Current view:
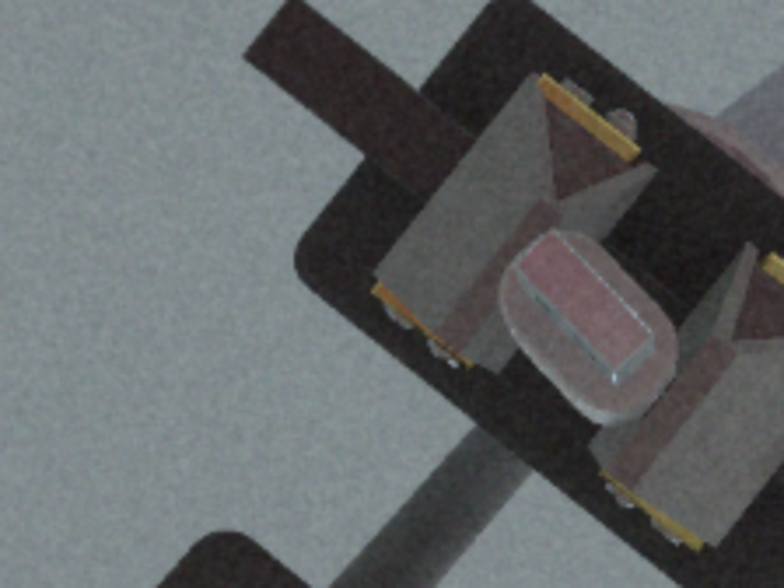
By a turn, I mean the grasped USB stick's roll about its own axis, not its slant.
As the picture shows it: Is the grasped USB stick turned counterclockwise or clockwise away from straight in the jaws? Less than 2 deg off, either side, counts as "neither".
clockwise

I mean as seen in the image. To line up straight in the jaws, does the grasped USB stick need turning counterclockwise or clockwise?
counterclockwise

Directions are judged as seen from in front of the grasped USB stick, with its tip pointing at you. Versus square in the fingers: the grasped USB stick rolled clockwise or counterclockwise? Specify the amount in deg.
clockwise, 8 deg

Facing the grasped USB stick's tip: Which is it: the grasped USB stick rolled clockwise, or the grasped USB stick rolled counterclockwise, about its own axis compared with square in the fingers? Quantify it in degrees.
clockwise, 8 deg
